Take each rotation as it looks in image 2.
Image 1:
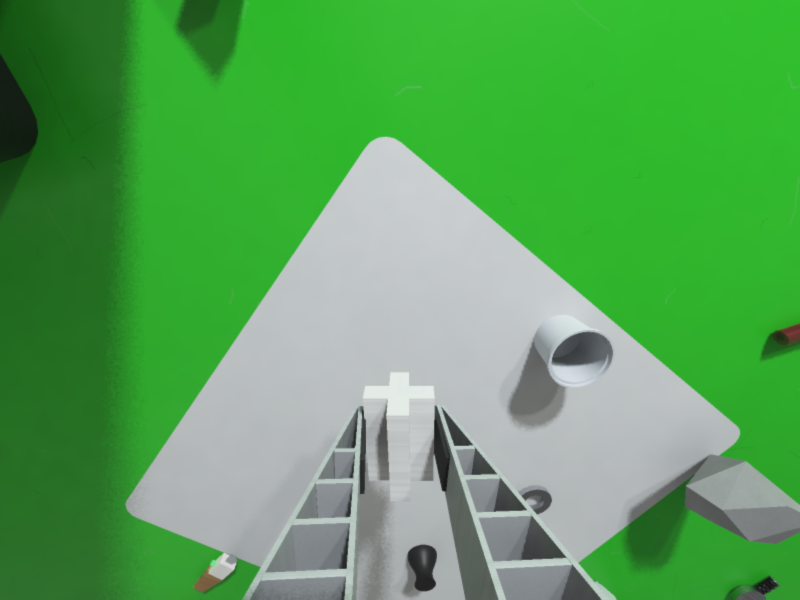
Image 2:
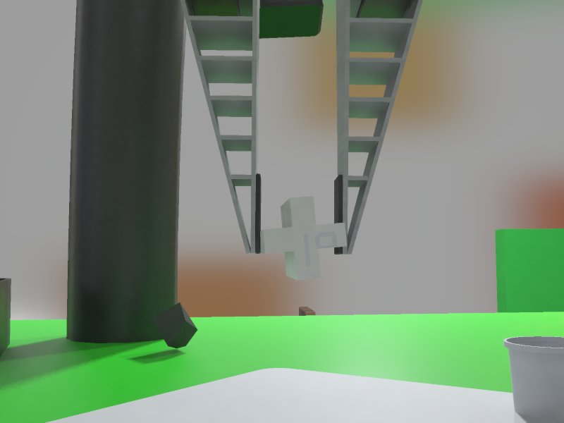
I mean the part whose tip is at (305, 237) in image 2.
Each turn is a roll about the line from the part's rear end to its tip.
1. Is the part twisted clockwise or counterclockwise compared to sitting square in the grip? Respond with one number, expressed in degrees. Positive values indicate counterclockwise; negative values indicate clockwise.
+6
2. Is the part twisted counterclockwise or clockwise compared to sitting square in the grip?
Counterclockwise
